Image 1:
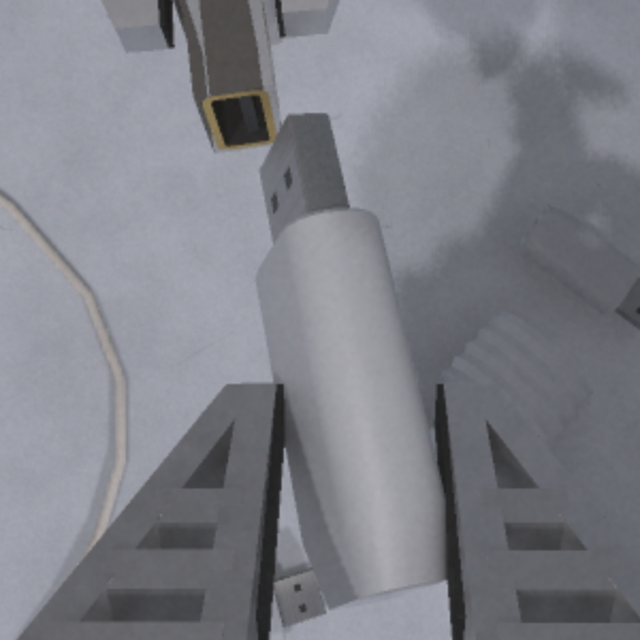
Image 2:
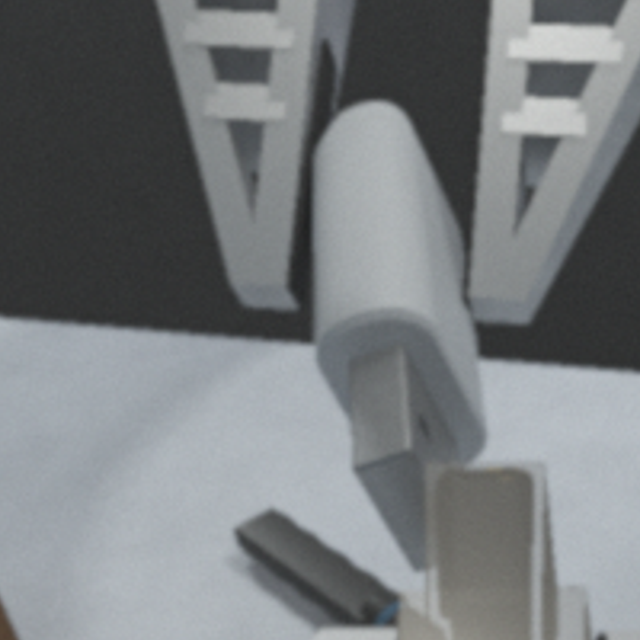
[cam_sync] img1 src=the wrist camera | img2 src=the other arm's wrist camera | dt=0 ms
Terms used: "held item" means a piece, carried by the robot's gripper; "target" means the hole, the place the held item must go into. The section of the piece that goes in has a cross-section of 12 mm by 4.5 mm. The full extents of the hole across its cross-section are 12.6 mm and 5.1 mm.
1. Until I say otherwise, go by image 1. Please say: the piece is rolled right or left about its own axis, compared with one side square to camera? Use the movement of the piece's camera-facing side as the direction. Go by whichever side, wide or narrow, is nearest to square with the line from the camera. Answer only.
right
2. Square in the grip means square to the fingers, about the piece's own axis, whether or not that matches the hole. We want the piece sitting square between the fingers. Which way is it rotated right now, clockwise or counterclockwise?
Right now it's rotated clockwise, by 19°.
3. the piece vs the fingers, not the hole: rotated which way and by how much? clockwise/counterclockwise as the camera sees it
clockwise, 19°
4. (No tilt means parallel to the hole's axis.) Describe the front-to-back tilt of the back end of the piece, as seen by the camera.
Leaning toward the camera
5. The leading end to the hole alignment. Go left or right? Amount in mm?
5.0 mm left
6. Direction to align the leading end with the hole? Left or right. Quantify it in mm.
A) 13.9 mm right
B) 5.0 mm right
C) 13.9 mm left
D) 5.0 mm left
D
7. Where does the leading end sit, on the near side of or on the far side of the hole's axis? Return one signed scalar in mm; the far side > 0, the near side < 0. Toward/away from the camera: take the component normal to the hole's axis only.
-0.5
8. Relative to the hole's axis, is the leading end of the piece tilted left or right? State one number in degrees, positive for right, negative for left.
-3
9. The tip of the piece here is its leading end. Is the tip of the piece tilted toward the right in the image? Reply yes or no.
no
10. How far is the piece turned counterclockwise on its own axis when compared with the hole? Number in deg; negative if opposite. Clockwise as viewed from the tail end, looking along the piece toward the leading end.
-20
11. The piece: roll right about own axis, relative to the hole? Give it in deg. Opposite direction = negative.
+20
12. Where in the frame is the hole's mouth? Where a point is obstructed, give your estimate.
[241, 121]
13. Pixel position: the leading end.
[292, 141]
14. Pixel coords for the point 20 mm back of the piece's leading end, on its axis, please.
[329, 321]
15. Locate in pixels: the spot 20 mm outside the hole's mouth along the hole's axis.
[264, 304]
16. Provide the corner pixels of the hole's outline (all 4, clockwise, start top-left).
[209, 100], [259, 93], [270, 140], [225, 147]
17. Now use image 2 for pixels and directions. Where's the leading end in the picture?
[413, 515]
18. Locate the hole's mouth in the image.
[485, 548]
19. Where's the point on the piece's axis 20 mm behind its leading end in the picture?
[399, 338]
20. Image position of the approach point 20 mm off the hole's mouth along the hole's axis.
[476, 379]
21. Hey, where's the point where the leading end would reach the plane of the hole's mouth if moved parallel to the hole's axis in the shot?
[413, 546]
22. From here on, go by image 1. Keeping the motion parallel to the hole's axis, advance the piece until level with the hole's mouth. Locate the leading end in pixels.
[288, 113]
